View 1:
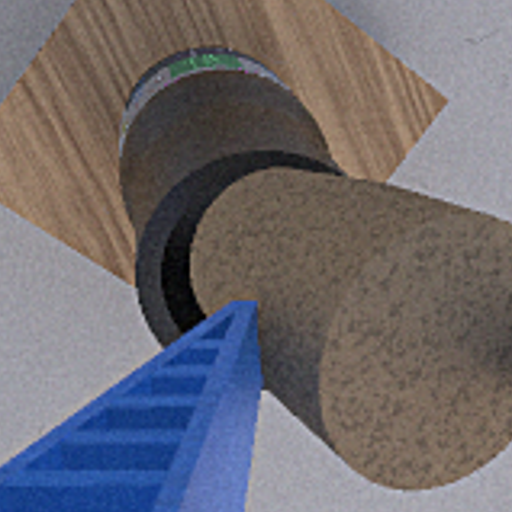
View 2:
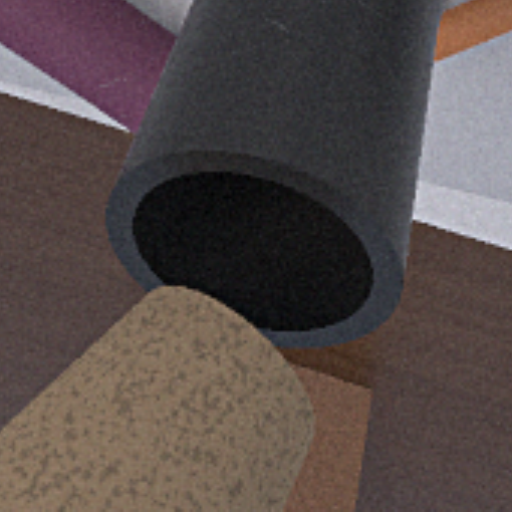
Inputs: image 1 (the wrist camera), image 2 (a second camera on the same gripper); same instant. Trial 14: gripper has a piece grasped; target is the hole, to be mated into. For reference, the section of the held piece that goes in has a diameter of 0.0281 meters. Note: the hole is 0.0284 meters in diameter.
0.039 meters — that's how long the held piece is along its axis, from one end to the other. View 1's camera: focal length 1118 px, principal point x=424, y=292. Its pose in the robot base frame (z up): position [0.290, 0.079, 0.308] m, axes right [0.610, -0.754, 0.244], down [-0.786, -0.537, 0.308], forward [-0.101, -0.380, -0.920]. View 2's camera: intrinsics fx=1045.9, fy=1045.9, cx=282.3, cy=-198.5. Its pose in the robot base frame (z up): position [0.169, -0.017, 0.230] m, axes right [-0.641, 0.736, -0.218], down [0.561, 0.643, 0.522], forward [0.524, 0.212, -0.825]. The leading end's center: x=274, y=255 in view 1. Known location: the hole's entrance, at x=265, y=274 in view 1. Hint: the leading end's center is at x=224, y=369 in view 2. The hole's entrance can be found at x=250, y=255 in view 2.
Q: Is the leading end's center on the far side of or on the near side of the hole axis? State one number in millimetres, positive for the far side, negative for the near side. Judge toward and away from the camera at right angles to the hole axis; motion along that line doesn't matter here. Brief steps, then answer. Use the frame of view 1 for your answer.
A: View 1: leading end at x=274, y=255, hole at x=265, y=274
View 2: leading end at x=224, y=369, hole at x=250, y=255
Let g be the gap along the axis, d the offset away from view 1's camera, and s the offset to the right in view 1
s ≈ 2.0 mm
In view 1 it looks -1.9 mm out along the axis: 0.31 g + 0.95 d - 0.02 s = -1.9
In view 2 it looks 11.7 mm out along the axis: 0.84 g - 0.48 d + 0.25 s = 11.7
Solving: g = 10.3 mm, d = -5.3 mm
Final answer: -5.3

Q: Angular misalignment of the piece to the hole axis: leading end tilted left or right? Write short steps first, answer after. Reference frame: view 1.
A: Leading end at x=274, y=255
30 mm back along its center line: x=400, y=328
If it were straight, that would be at x=309, y=335
The difference has a component of 89.1 px right
At about 9.49 px/mm, that's 89.1 / 9.49 = 9.4 mm
Its rear end leans asin(9.4 / 30) = 18° that way, so its leading end points left
Final answer: Left

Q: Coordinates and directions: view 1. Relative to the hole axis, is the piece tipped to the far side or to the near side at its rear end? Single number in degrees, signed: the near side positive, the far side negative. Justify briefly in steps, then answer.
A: Leading end at x=274, y=255
30 mm back along its center line: x=400, y=328
If it were straight, that would be at x=309, y=335
The difference has a component of 34.2 px to the far side
At about 8.71 px/mm, that's 34.2 / 8.71 = 3.9 mm
Its rear end leans asin(3.9 / 30) = 7° that way, so its leading end points to the near side
Final answer: -7

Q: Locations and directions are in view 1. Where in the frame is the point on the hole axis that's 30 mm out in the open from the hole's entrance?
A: x=295, y=351

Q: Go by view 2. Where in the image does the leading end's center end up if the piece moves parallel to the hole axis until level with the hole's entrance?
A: x=248, y=284

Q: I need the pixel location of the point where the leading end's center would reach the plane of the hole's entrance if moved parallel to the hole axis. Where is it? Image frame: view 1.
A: x=265, y=235

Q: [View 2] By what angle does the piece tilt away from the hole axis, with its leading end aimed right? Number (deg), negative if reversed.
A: 20

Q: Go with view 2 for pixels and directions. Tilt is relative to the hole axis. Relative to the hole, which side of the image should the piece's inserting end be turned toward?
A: Left

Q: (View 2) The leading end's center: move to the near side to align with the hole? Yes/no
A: Yes
